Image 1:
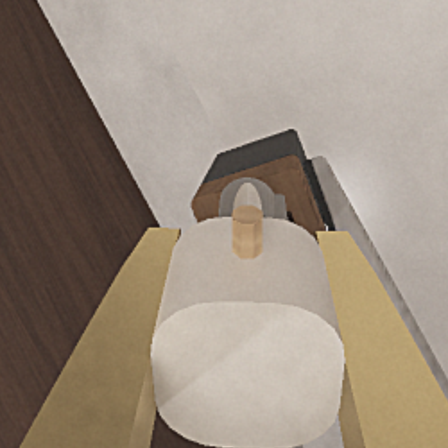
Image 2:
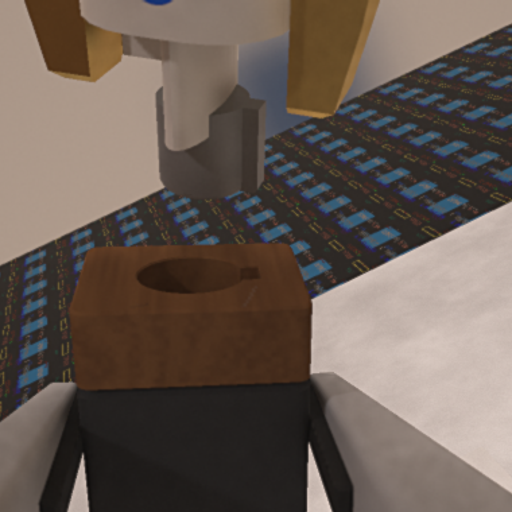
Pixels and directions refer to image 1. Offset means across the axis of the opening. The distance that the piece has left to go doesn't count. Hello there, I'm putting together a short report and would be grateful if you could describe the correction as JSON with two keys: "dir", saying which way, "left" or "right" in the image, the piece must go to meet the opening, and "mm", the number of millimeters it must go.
{"dir": "right", "mm": 4.2}
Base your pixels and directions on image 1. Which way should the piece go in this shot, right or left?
It should go right.
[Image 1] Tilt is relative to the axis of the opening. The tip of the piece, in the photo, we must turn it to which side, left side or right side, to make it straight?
right
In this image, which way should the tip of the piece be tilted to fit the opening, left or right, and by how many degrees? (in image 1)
Right, 7 degrees
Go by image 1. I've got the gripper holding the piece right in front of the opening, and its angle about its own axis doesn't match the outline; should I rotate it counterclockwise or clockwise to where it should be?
Rotate it 22° counterclockwise.
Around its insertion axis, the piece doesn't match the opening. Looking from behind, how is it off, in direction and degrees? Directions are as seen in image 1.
Clockwise by 22°
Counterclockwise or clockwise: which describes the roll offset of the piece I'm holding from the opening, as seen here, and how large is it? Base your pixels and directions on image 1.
Clockwise, 22°.
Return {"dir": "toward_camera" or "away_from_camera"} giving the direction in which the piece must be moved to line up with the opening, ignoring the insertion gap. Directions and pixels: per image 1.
{"dir": "away_from_camera"}
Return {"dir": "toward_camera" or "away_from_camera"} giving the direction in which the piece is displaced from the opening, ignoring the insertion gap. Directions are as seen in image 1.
{"dir": "toward_camera"}
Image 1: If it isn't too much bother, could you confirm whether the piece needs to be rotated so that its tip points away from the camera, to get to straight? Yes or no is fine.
Yes
